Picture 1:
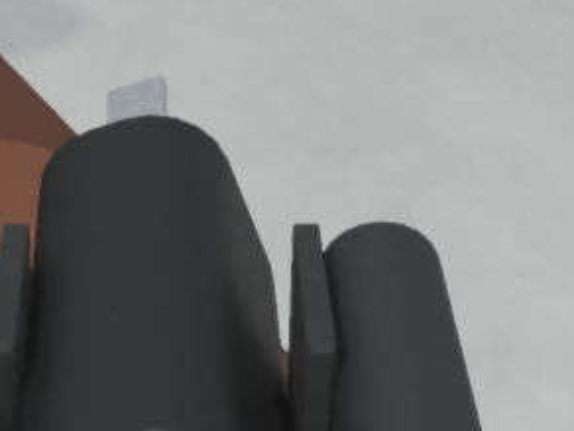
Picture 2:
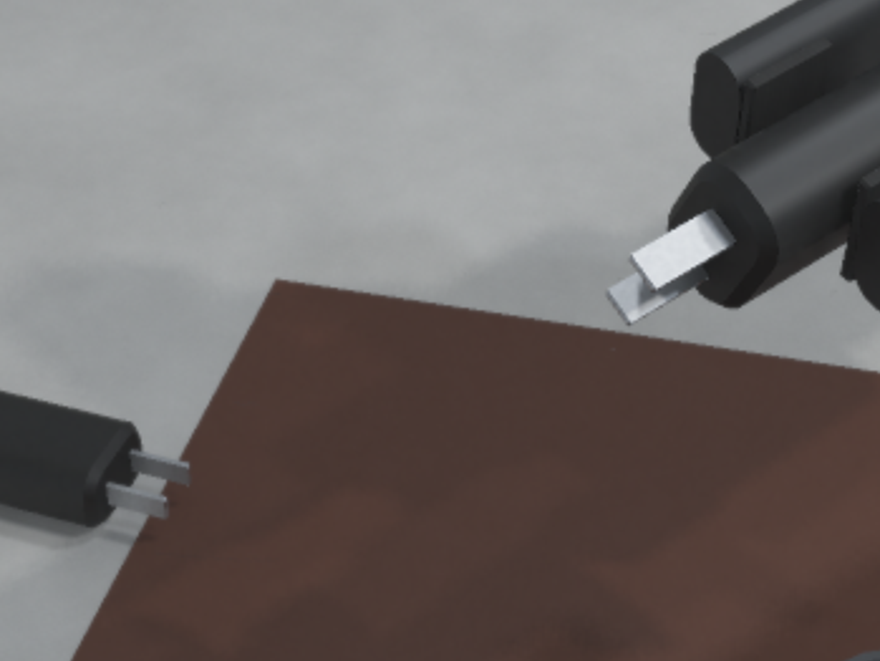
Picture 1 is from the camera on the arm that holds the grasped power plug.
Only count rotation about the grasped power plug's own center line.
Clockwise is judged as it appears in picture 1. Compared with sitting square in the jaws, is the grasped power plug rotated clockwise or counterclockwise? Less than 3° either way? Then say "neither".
counterclockwise

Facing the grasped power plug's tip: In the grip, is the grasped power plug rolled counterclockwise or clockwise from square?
clockwise
